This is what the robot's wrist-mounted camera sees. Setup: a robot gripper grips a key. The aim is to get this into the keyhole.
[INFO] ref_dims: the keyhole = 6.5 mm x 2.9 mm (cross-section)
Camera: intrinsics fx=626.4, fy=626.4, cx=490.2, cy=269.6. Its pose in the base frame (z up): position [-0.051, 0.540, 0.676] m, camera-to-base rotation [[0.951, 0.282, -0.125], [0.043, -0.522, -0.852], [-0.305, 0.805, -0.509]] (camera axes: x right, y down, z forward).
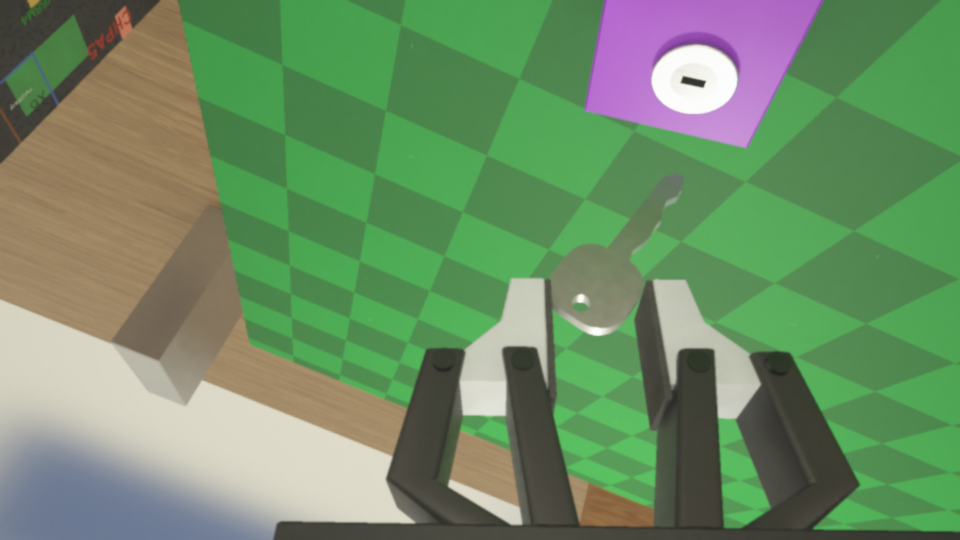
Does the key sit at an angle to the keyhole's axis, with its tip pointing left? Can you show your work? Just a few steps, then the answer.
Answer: Tip at [679, 178]
30 mm back along its center line: [611, 267]
If it were straight, that would be at [658, 279]
The difference has a component of 49.6 px left
At about 4.63 px/mm, that's 49.6 / 4.63 = 10.7 mm
Its back end leans asin(10.7 / 30) = 21° that way, so its tip points right
=> no
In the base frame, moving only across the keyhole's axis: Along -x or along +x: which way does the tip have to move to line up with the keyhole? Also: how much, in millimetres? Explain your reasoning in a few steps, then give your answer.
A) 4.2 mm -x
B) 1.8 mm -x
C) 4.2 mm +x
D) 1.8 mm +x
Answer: Move right ≈ -1.6 mm, along [0.99, 0.15, 0.00]
Move to the far side ≈ -1.3 mm, along [0.15, -0.99, 0.00]
x: -1.6 × 0.99 + -1.3 × 0.15 = -1.8 mm
=> B
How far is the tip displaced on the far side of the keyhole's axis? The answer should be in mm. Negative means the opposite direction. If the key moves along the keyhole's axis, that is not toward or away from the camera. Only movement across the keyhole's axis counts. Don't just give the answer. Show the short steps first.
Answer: Tip at [679, 178], keyhole at [693, 81]
Gap along the axis ≈ 33.7 mm
Pushed straight in, it lands at [698, 86]
Its miss has a component of 4.1 px to the far side
Scale that way ≈ 3.06 px/mm
Offset = 4.1 / 3.06 = 1.3 mm
=> 1.3
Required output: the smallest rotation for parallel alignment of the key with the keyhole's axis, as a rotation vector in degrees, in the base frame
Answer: [-7, 20, 0]
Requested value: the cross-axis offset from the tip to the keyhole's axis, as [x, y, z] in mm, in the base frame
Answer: [-1.8, 1.1, 0.0]
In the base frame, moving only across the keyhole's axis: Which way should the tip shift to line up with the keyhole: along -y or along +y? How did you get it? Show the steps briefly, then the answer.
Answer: Move right ≈ -1.6 mm, along [0.99, 0.15, 0.00]
Move to the far side ≈ -1.3 mm, along [0.15, -0.99, 0.00]
y: -1.6 × 0.15 + -1.3 × -0.99 = 1.0 mm
=> +y
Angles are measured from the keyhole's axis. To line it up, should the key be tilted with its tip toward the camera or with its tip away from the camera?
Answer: Tilt it 4° with its tip away from the camera.
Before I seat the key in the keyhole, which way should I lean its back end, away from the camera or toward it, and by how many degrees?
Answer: Toward the camera, by 4 degrees.
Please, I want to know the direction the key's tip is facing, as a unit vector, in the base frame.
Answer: [0.34, 0.12, -0.93]
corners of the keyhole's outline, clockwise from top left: [682, 75], [707, 80], [703, 88], [679, 83]
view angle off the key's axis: 54 degrees
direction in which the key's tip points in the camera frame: [0.62, -0.72, 0.33]
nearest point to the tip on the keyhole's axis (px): [673, 173]
